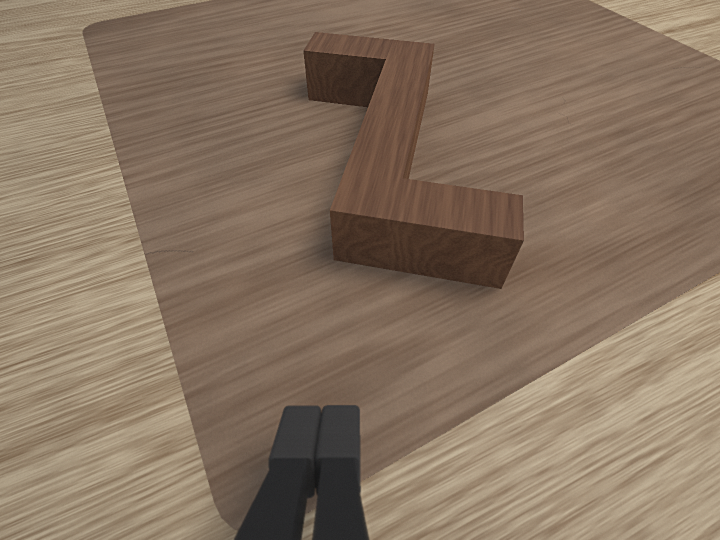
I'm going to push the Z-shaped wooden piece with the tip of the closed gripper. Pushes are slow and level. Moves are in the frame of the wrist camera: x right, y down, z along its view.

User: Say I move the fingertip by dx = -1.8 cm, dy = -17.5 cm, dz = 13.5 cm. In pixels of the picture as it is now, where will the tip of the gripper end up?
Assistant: (312, 47)

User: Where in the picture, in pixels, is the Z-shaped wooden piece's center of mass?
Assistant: (391, 136)

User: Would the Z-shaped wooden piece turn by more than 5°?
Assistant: Yes.

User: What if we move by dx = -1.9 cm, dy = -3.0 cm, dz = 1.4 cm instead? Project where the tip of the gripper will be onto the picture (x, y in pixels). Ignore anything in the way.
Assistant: (265, 310)

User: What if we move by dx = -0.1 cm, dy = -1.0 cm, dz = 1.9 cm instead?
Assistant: (325, 369)
